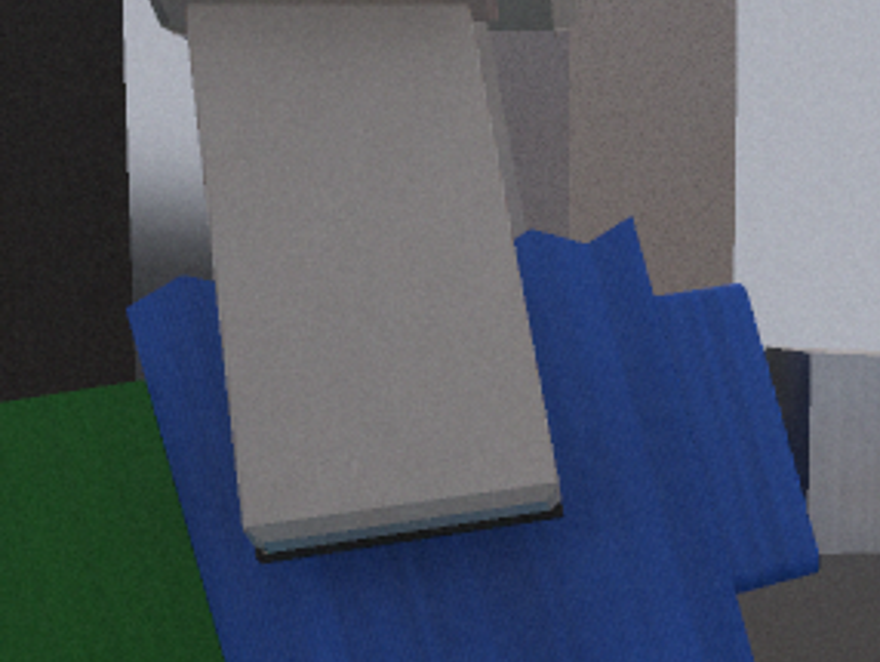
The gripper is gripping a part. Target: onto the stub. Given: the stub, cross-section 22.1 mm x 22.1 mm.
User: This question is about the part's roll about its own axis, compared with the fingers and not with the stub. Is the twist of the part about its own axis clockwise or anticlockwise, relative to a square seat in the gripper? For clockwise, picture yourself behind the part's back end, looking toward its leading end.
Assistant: clockwise
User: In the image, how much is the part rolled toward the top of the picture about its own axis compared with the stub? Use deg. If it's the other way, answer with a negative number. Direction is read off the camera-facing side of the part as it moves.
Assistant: 13.5
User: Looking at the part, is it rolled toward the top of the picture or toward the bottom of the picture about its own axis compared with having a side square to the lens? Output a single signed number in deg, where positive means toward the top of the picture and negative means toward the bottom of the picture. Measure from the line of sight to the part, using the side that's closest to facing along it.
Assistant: 5.5
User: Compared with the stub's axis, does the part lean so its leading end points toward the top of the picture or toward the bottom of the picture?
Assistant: up
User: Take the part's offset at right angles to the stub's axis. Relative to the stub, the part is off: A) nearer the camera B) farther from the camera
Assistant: A
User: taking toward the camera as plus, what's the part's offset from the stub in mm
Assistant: +4.9 mm
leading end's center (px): [757, 445]
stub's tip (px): [784, 445]
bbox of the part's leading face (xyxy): [701, 277, 824, 585]
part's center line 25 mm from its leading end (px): [512, 498]
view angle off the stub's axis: 76.6°
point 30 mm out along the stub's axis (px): [492, 444]
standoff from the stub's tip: 4.1 mm
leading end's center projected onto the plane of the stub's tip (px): [795, 445]
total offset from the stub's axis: 4.9 mm
